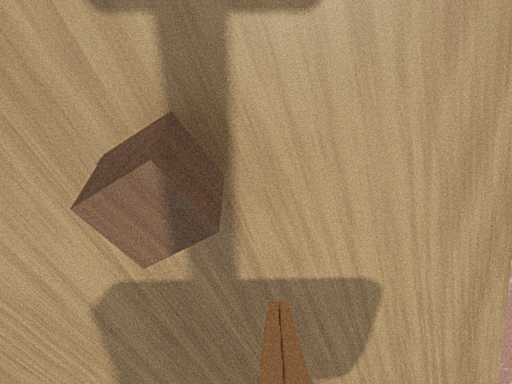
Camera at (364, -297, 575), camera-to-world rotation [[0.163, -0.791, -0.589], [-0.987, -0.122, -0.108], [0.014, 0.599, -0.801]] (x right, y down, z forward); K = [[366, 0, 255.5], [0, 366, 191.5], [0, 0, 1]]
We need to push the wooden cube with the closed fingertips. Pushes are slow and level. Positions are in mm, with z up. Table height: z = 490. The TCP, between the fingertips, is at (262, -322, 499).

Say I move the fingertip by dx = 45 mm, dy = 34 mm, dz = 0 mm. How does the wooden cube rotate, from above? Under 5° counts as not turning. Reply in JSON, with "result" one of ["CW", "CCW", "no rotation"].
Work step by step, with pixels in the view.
The push goes from (278, 304) to (180, 184).
In the view, it goes mostly up.
The center of mass is at (157, 190). Projected to the push's height, it's at (159, 184).
The push's line passes right of the center of mass.
Pushing up, right of the center of mass, turns it counterclockwise.
Answer: {"result": "CCW"}

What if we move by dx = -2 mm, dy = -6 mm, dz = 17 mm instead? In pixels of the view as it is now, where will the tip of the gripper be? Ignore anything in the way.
(298, 358)

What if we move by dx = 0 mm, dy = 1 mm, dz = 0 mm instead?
(276, 304)

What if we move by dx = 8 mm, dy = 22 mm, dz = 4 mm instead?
(212, 293)

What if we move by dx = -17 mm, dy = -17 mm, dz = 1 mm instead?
(313, 338)

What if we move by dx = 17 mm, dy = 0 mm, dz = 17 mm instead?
(294, 318)

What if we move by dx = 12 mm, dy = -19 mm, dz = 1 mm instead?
(342, 289)
